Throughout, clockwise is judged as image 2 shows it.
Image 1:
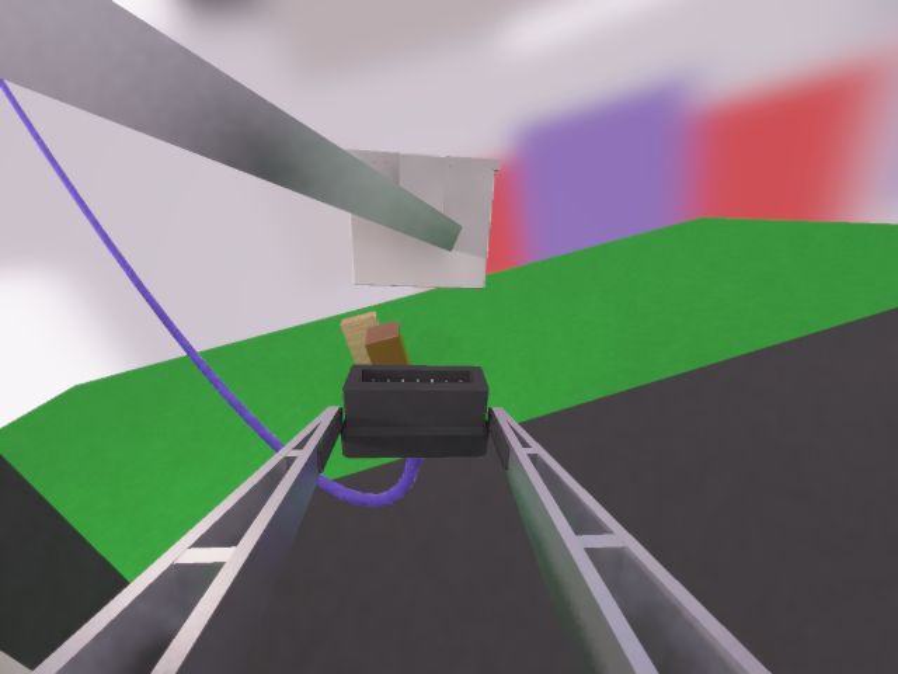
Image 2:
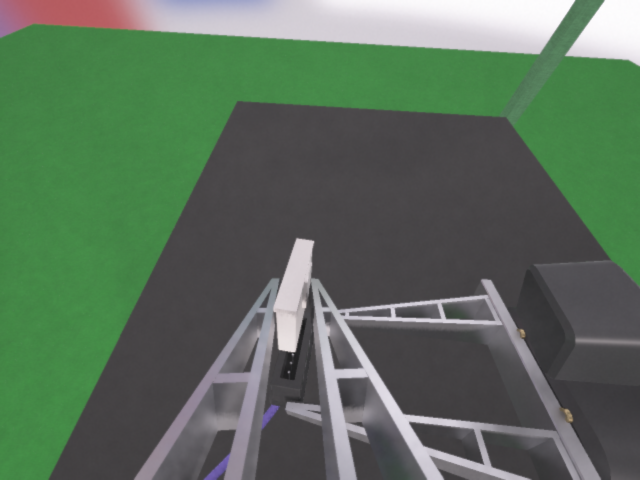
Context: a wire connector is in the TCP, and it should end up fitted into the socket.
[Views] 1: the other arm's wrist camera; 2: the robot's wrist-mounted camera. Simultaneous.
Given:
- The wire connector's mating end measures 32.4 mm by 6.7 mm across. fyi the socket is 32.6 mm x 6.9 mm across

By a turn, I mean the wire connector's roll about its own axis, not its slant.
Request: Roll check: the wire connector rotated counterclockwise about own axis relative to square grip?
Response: No

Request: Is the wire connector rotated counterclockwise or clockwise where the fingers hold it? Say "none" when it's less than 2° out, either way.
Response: Clockwise
